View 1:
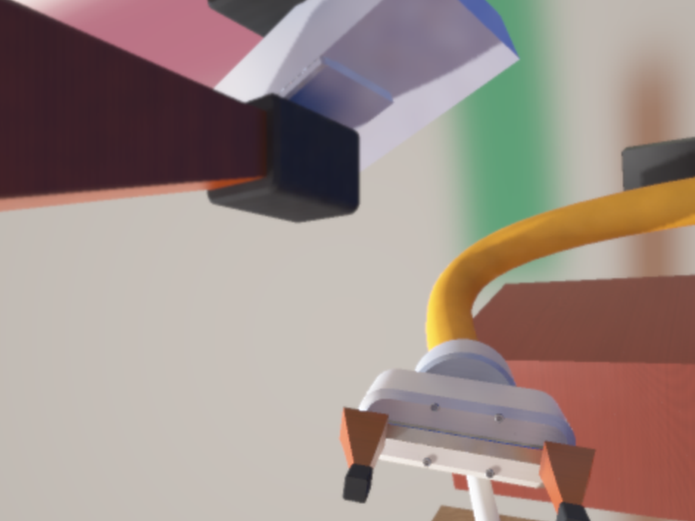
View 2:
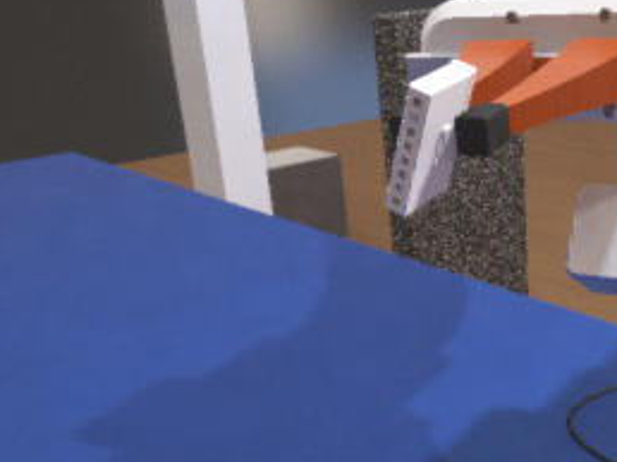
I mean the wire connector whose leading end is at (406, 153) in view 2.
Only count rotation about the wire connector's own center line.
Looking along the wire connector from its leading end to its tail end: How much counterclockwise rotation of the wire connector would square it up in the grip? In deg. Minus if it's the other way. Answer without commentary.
22

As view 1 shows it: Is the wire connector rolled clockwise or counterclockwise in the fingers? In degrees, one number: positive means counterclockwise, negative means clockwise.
22

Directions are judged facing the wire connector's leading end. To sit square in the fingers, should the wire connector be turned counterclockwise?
yes

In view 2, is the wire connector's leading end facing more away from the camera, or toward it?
toward

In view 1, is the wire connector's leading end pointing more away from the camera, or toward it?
away

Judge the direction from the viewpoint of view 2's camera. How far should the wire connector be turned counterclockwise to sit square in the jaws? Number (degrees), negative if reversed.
22
